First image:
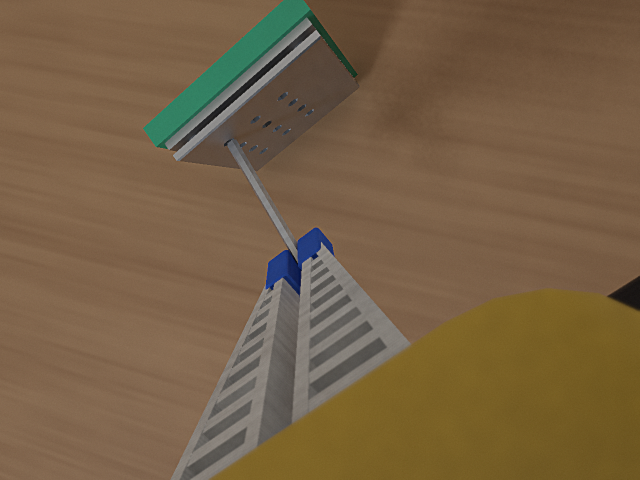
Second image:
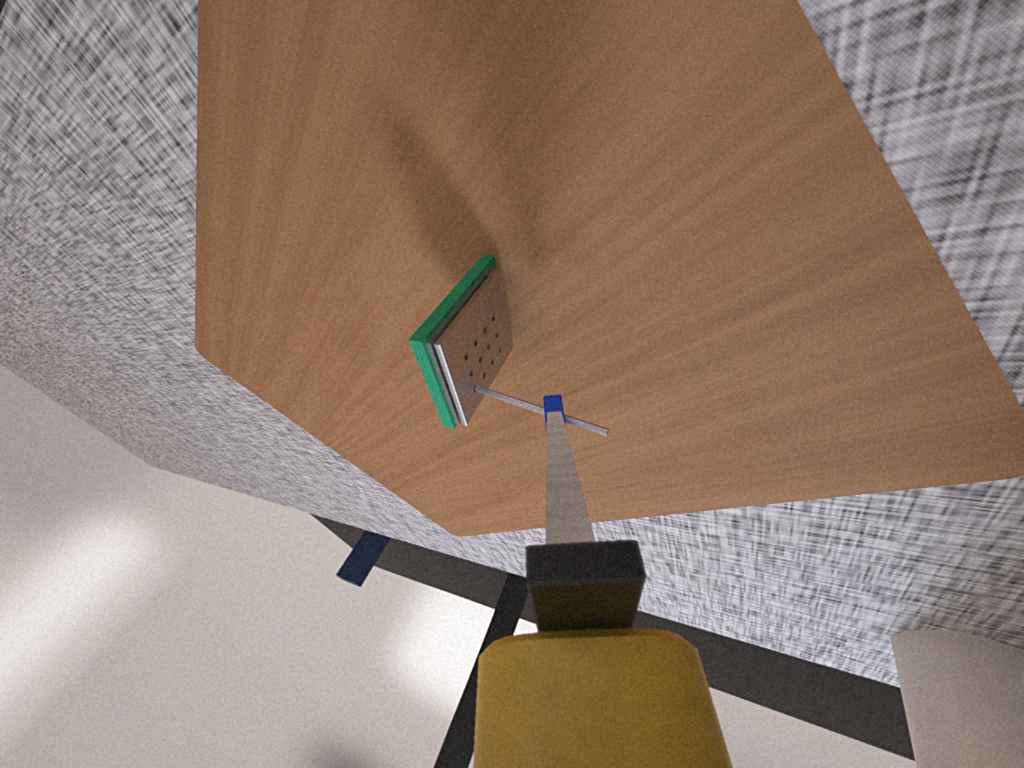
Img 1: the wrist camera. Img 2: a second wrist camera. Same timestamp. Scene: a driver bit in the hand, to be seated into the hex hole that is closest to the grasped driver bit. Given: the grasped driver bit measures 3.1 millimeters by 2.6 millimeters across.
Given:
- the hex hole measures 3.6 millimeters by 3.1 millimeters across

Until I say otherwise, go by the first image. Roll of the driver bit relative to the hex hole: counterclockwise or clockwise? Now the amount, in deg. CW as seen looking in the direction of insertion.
Unclear from this view: probably between 8° clockwise and 33° counterclockwise. I'd look again from closer, or from another side.
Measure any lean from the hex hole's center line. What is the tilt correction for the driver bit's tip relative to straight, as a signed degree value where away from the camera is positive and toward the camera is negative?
-4°
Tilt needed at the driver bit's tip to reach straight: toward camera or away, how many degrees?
Toward, 4°
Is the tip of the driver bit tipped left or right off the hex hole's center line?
right
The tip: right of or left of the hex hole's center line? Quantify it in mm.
right, 0.6 mm
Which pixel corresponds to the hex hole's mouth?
(228, 142)
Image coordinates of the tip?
(231, 142)
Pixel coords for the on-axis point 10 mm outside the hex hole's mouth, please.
(250, 172)
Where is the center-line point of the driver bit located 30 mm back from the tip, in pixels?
(287, 237)
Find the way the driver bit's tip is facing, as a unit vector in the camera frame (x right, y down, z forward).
[-0.51, -0.85, 0.15]
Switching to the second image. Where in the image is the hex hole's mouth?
(475, 389)
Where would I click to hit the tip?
(476, 388)
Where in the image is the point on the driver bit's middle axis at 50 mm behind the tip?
(585, 425)
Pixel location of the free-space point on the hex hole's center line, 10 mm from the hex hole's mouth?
(496, 393)
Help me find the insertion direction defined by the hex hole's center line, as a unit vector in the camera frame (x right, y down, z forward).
[-0.92, -0.18, 0.36]
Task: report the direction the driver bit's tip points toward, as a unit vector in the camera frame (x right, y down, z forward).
[-0.88, -0.28, 0.37]
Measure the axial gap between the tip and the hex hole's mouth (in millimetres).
0.3 mm
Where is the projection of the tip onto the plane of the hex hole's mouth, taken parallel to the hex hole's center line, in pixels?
(475, 388)
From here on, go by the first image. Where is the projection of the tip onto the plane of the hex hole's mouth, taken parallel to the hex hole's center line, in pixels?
(230, 141)
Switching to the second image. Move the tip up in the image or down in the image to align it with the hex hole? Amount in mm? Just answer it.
down, 0.6 mm
